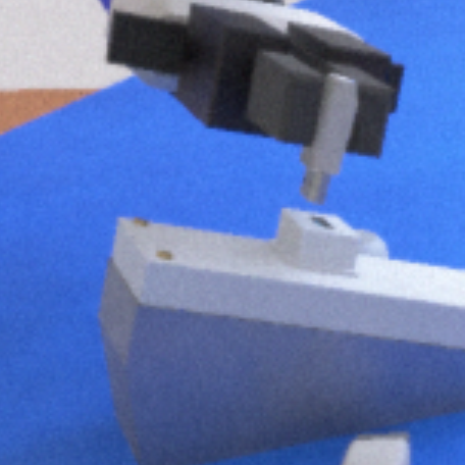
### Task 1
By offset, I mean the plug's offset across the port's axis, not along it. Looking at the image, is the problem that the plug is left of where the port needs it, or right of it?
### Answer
It's left of it.

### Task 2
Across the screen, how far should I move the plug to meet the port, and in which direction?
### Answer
4.4 mm to the right

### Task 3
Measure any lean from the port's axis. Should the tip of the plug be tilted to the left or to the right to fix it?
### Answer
The tip should be tilted to the right.

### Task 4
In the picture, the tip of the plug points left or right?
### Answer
left

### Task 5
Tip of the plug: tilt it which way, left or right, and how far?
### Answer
3.3° to the right
